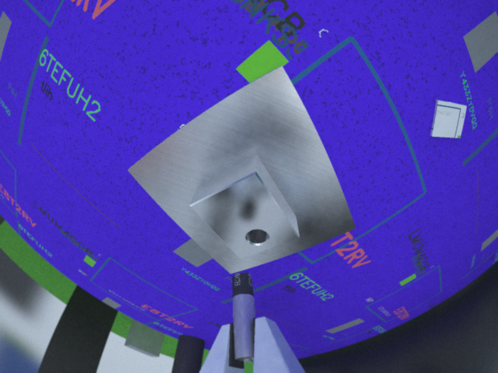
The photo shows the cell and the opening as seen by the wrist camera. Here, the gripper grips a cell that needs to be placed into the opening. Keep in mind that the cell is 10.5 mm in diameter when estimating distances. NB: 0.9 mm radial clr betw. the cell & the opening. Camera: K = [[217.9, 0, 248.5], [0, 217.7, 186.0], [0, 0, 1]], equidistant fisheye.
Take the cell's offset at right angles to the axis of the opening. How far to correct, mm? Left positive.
-7.2 mm
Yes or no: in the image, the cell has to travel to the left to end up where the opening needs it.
No
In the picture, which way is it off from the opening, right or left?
left
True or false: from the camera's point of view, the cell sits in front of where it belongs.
False
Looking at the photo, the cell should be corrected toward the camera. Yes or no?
Yes
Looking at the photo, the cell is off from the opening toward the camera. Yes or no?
No
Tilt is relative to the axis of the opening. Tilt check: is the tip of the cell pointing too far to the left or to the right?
left
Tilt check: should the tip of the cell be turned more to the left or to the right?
right
